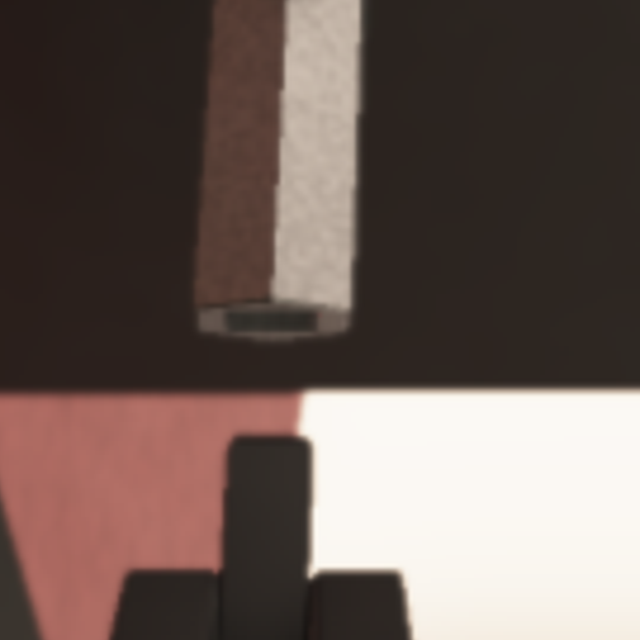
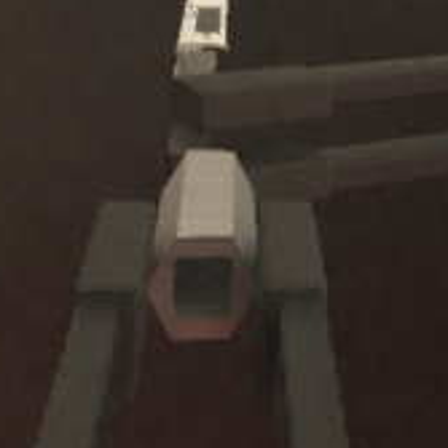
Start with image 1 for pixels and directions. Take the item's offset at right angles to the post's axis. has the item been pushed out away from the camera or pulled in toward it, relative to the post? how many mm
pulled in toward the camera, 3.2 mm
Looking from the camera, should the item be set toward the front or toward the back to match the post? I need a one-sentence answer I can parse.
It should be set toward the back.
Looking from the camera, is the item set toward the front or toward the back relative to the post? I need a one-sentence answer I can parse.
It is set toward the front.
